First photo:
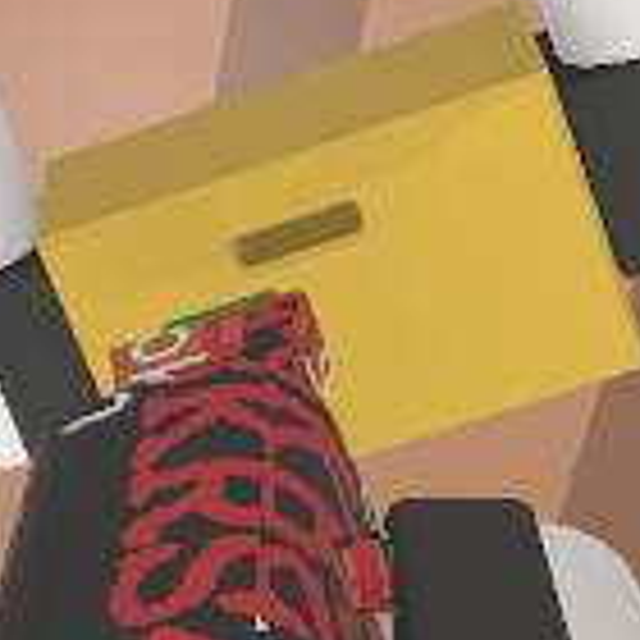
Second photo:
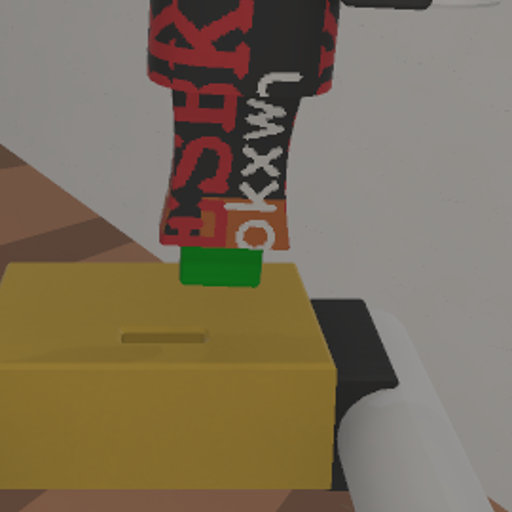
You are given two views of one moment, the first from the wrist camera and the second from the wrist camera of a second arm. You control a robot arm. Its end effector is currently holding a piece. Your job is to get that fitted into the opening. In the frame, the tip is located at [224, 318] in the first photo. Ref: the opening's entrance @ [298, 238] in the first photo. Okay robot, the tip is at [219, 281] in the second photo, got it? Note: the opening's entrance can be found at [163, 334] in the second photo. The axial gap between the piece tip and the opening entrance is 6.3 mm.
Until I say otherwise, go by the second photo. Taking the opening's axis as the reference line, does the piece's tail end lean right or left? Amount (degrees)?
3° right

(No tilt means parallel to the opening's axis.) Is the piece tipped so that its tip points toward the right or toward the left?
Its tip points toward the left.

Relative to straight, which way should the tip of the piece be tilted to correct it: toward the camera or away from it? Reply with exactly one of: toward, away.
toward

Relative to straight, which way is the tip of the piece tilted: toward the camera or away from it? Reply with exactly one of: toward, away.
away

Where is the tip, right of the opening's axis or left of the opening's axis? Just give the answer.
Right

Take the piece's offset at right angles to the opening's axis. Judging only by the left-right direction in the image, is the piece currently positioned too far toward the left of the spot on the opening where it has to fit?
No

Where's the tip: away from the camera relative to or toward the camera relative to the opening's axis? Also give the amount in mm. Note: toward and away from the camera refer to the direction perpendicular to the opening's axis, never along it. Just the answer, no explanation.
2 mm away

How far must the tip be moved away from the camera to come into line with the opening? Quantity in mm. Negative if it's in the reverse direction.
-2
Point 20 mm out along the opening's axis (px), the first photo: [314, 369]
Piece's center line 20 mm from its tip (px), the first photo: [209, 458]
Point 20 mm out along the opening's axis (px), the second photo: [163, 177]
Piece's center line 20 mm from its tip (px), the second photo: [231, 125]
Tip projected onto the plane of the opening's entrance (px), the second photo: [218, 329]
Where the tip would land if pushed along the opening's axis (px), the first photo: [223, 279]

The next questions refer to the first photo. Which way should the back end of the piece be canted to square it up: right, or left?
It should be canted right.

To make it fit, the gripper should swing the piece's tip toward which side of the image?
Left
